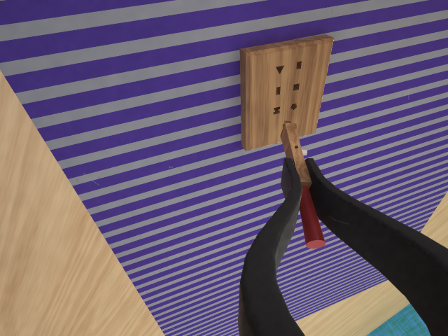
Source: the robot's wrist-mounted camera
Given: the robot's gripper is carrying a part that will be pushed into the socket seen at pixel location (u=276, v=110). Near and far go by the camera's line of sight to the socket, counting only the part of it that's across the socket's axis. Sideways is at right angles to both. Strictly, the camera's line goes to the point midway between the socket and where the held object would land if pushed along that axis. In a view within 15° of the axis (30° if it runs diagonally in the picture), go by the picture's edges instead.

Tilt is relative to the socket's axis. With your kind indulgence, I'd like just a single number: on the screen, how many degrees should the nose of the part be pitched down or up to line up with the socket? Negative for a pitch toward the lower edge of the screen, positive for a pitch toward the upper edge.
-20.5°
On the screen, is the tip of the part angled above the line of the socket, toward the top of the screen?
Yes
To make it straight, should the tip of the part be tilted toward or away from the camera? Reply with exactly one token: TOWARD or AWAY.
TOWARD
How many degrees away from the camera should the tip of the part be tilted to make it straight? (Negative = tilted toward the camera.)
-7.7°
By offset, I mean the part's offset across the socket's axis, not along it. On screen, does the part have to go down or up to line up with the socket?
Up
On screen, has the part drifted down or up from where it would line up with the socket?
Down
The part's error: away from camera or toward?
Away from the camera.
